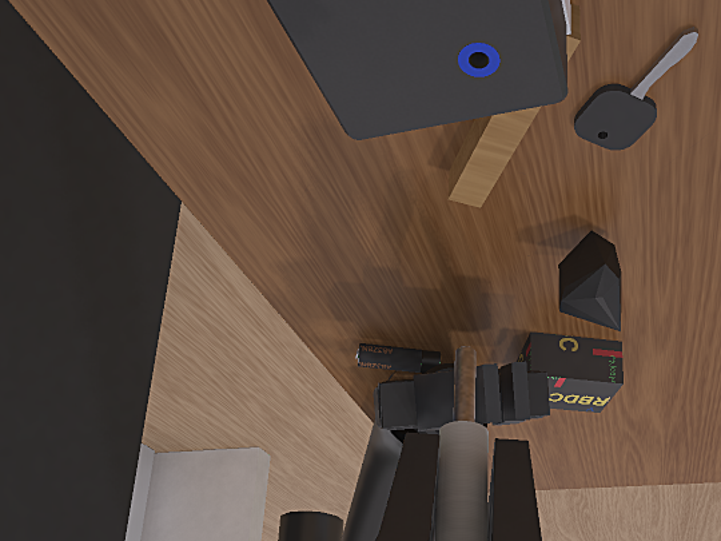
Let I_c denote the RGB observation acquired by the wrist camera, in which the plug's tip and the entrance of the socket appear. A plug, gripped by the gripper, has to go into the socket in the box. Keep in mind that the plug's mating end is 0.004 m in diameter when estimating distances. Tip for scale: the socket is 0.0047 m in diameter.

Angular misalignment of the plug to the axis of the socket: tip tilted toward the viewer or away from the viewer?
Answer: away

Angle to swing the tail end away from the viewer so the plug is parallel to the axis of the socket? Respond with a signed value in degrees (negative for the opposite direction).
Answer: 6

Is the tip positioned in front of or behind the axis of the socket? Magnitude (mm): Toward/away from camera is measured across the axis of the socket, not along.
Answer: in front, 1.8 mm
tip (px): (465, 350)
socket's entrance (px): (478, 60)
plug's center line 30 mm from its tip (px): (462, 492)
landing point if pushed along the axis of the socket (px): (474, 53)
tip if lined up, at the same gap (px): (471, 354)
